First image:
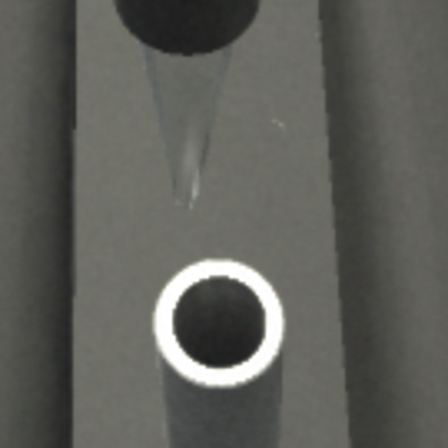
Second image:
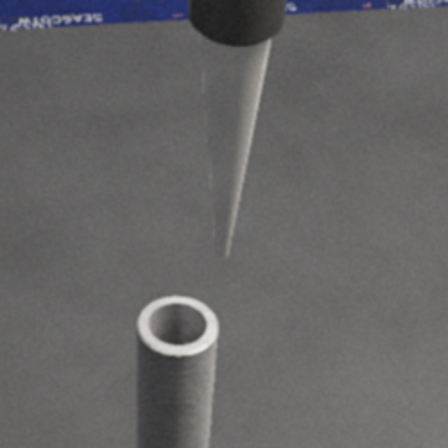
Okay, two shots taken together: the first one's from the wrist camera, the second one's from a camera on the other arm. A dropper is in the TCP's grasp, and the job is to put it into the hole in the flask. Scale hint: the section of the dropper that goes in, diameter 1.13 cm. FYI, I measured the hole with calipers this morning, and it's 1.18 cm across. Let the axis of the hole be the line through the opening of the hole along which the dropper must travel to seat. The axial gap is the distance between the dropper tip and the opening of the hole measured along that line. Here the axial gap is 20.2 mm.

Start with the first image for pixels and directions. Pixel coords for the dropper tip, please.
[185, 199]

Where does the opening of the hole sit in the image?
[219, 321]

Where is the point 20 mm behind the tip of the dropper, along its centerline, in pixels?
[186, 121]

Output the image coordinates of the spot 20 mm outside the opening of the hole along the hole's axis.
[217, 256]

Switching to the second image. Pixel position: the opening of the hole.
[177, 324]

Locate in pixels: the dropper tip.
[222, 253]

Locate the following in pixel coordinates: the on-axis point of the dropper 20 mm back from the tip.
[227, 166]

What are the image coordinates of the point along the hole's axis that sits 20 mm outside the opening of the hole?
[180, 247]

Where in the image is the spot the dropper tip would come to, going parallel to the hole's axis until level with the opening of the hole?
[215, 330]

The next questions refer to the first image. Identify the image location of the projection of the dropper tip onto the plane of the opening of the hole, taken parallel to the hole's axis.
[189, 268]

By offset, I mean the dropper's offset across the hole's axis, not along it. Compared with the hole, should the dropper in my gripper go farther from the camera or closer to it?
It should go closer to the camera.

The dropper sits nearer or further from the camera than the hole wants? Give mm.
Further, 6.8 mm.

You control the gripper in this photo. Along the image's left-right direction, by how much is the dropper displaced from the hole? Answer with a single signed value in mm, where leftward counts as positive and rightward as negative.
+3.4 mm

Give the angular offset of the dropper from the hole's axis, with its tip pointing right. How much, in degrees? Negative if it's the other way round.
-1.4

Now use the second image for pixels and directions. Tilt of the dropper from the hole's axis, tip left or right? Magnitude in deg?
0.8° right

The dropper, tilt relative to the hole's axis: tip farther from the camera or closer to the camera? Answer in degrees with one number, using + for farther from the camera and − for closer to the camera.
1.2
